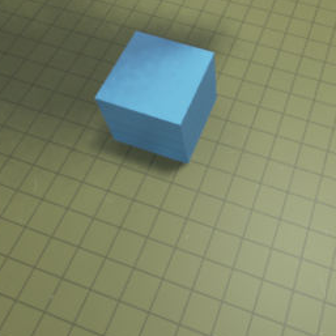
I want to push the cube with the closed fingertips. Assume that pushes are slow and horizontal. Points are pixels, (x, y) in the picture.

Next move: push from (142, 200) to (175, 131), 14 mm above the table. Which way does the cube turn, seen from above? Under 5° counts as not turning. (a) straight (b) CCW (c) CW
b
